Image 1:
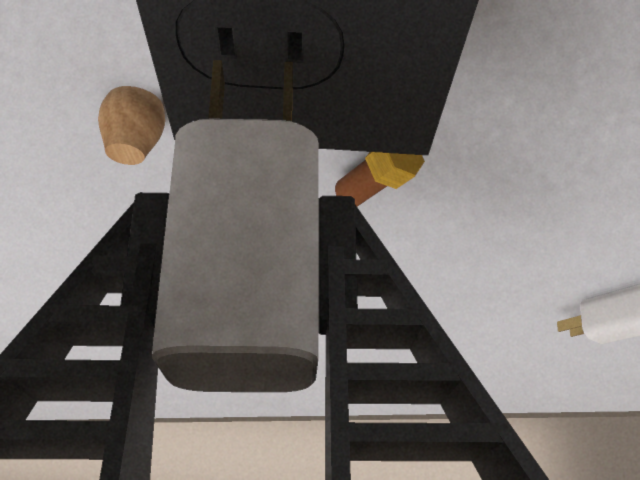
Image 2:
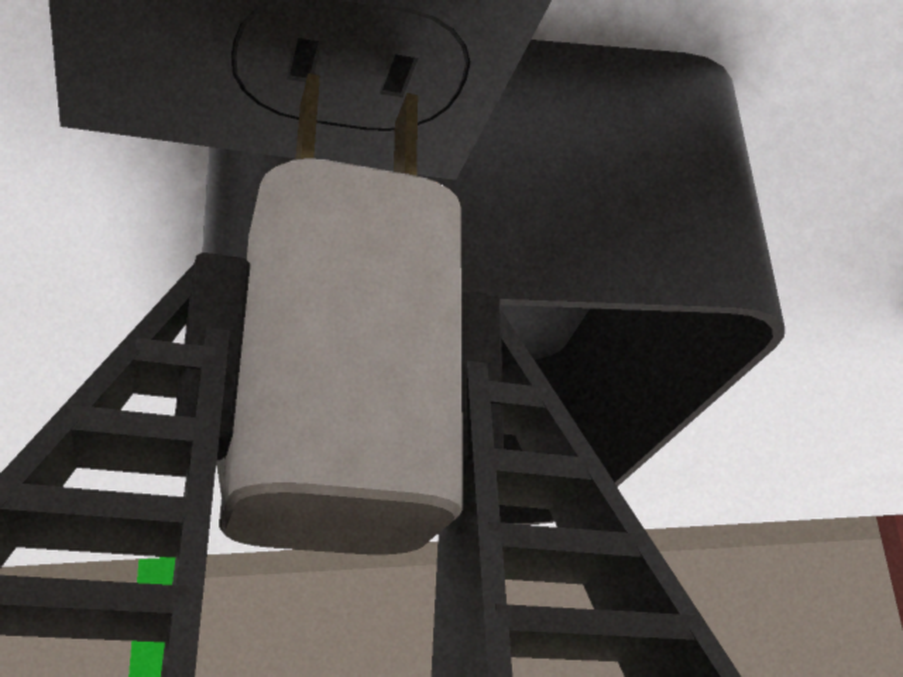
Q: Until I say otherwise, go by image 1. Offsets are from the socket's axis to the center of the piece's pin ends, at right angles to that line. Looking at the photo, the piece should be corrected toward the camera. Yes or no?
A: Yes
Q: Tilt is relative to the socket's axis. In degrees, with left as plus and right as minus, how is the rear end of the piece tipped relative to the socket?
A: -3°
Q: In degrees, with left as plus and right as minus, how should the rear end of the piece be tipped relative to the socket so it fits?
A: +3°
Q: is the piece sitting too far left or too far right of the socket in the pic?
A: too far left
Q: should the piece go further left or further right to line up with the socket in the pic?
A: further right
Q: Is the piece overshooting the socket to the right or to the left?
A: left
